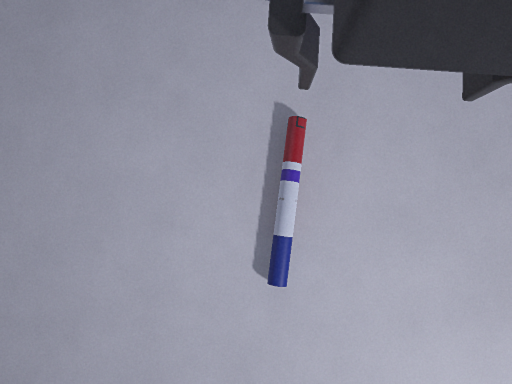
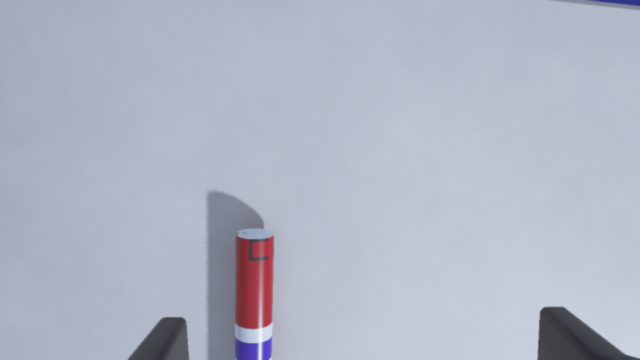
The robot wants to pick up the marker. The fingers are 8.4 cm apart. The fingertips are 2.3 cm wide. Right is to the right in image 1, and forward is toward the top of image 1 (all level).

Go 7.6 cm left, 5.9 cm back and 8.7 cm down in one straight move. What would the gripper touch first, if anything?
Nothing
